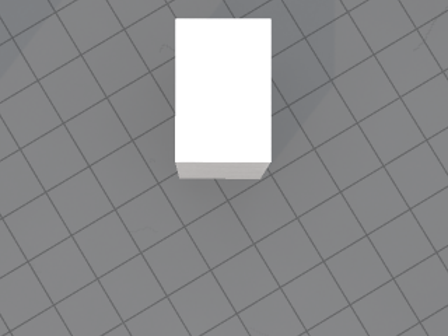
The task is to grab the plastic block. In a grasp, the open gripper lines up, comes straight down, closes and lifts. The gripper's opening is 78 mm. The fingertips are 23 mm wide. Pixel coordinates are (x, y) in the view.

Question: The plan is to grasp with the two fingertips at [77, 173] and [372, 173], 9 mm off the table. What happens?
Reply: It's held firmly, and lifts cleanly.
